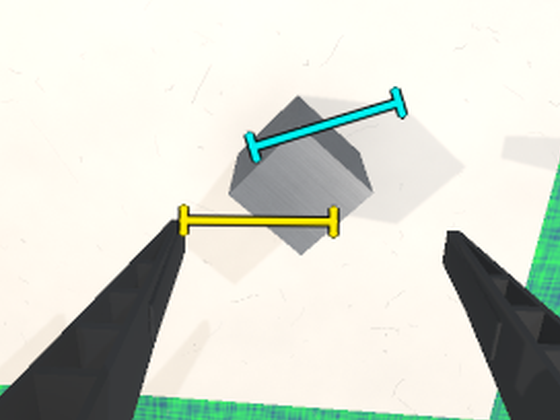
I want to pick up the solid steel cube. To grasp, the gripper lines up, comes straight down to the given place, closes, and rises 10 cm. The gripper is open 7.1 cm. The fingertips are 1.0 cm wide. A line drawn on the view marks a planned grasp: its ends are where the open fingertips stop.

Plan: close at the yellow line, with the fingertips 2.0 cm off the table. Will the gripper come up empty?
Yes.
